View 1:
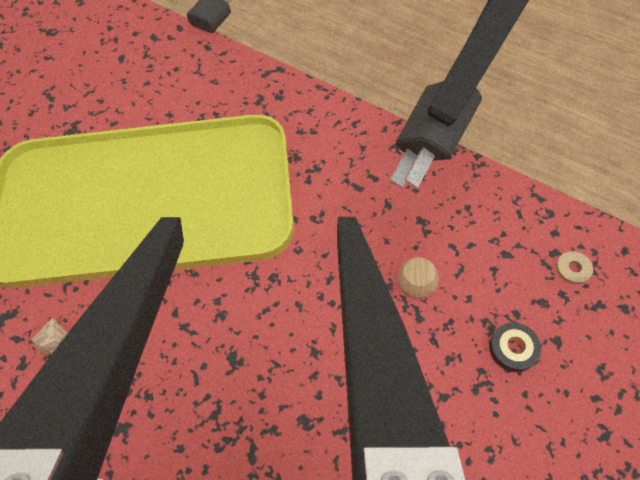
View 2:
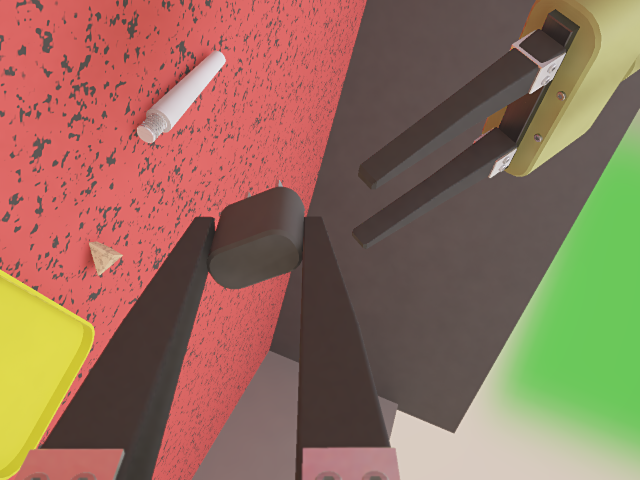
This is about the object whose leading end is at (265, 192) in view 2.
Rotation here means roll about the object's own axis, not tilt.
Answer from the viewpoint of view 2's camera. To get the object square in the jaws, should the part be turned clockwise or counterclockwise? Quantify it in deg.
23° clockwise
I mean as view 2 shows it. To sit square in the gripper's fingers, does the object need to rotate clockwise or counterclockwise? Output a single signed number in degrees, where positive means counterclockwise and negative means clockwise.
-23
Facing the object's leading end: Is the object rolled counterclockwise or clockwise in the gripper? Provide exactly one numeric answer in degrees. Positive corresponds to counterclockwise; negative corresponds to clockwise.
-23
